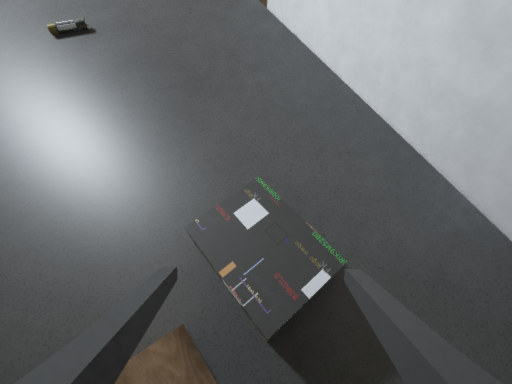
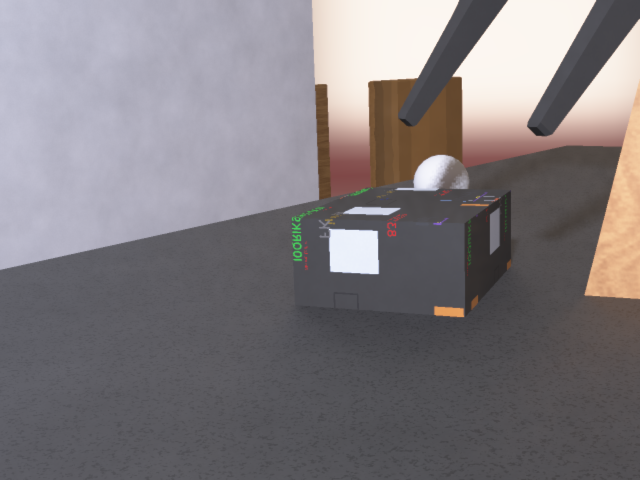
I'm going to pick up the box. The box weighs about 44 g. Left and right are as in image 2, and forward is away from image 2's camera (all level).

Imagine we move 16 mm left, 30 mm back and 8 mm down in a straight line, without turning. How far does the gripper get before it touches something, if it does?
All the way
